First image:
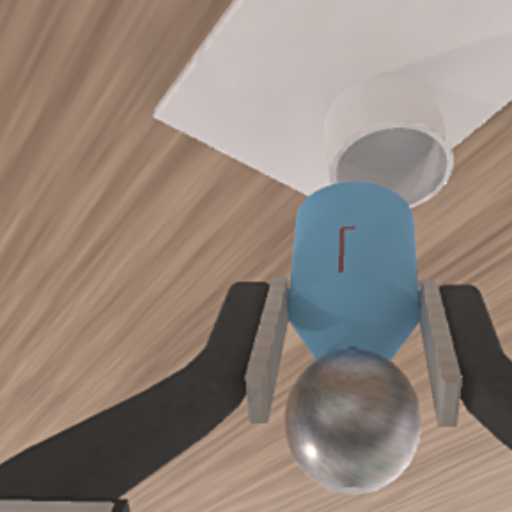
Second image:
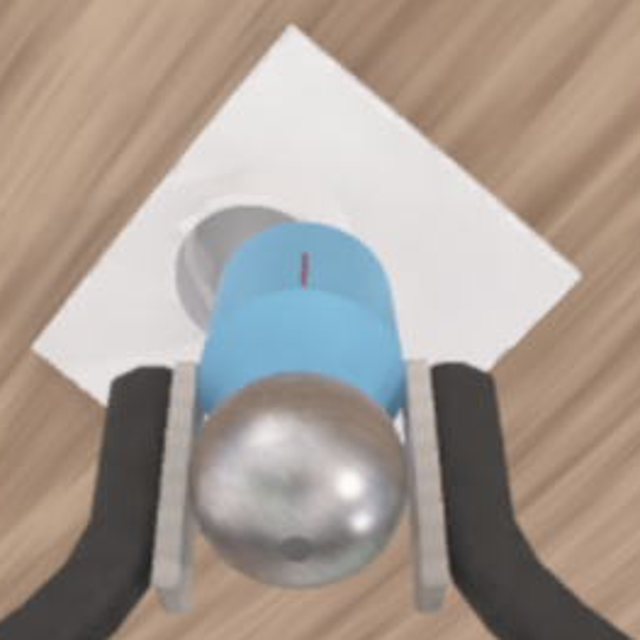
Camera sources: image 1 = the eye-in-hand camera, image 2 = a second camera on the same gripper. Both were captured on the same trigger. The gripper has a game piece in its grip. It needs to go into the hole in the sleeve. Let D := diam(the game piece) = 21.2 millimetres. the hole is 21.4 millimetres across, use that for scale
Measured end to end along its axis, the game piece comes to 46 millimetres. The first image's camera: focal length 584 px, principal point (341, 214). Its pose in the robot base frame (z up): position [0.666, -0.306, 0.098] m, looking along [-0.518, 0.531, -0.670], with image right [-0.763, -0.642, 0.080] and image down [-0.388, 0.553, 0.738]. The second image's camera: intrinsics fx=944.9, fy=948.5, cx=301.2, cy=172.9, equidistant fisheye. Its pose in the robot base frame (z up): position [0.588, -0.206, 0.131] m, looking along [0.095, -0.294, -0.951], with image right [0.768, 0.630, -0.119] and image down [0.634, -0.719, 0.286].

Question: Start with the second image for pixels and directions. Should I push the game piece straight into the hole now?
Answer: No. Tilt the game piece's back end 6° to the left, pivoting on its leading end. Shift the game piece 7 mm to the left and 4 mm away from the viewer. Then slide it straight in.
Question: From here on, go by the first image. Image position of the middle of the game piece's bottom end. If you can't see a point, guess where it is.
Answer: (354, 221)
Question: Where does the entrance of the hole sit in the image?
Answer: (391, 171)
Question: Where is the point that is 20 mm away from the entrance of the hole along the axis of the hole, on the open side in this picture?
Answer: (407, 253)
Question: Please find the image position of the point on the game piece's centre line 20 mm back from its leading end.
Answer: (353, 315)
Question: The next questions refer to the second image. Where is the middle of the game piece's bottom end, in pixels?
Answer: (304, 303)
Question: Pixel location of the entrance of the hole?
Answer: (253, 281)
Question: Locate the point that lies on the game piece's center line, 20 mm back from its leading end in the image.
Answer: (301, 385)
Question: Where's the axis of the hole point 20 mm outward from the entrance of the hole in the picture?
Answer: (223, 350)
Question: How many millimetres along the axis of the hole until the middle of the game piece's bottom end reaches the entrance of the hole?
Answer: 10 mm
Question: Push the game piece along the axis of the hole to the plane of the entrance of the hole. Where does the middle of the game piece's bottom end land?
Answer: (313, 270)
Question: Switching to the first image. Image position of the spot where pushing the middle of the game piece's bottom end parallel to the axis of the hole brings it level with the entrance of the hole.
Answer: (349, 181)
